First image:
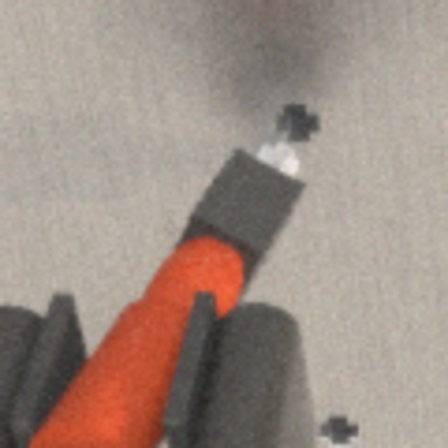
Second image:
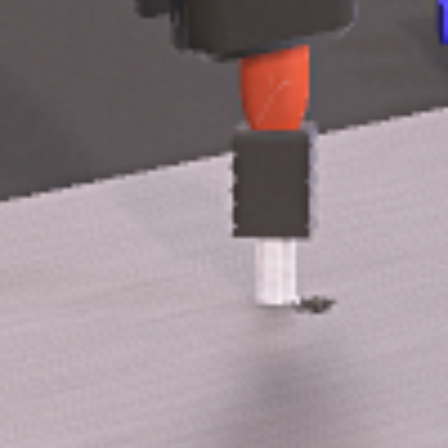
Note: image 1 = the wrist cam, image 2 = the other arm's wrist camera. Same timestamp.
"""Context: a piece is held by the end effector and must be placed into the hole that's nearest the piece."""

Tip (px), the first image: (280, 158)
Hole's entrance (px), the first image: (296, 123)
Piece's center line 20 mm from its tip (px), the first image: (205, 275)
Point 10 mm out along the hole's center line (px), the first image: (281, 190)
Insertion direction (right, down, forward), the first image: [0.00, -0.60, 0.80]
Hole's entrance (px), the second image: (314, 304)
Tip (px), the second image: (275, 300)
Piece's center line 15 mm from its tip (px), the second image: (274, 158)
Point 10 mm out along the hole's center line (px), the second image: (308, 216)
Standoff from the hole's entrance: 1 mm
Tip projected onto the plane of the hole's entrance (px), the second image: (275, 305)
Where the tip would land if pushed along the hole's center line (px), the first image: (281, 155)

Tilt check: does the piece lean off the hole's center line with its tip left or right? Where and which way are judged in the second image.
Left

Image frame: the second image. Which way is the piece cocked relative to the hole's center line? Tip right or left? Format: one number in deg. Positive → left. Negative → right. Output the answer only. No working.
4

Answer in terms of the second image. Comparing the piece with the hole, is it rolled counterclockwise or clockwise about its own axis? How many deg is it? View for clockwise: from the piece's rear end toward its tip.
28° clockwise

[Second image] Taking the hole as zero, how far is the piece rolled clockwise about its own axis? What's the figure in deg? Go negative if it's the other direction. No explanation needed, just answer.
28

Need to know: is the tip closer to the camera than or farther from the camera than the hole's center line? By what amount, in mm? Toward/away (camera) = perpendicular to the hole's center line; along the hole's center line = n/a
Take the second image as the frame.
0 mm

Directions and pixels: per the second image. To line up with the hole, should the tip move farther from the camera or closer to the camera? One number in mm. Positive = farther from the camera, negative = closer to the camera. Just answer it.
0

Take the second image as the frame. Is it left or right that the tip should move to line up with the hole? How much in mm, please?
4 mm right

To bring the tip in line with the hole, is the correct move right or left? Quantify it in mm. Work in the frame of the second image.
4 mm right

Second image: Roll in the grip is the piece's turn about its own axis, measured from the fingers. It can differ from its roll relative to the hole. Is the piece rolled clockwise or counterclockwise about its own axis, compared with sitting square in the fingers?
Clockwise

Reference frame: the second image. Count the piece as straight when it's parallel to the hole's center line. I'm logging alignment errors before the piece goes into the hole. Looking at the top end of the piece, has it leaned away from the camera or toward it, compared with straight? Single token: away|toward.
away
